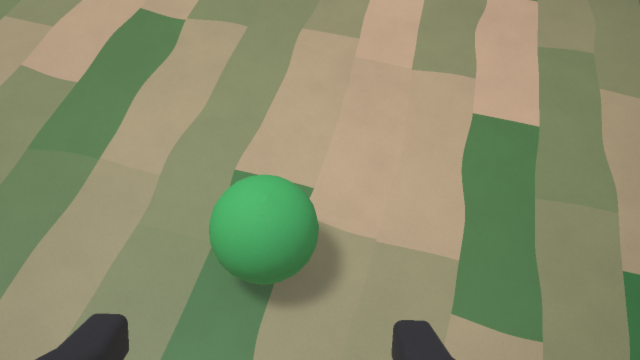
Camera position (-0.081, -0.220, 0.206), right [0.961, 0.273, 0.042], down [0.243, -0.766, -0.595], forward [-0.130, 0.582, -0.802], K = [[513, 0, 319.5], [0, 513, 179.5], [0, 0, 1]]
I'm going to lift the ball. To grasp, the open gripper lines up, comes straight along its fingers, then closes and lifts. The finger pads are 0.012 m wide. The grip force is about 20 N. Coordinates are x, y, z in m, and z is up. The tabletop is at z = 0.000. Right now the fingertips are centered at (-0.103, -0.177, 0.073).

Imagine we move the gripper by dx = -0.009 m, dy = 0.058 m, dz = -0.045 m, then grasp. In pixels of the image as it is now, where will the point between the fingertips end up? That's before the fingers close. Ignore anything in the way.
(294, 234)

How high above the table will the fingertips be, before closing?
0.028 m

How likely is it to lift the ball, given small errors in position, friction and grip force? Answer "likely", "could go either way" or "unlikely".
could go either way
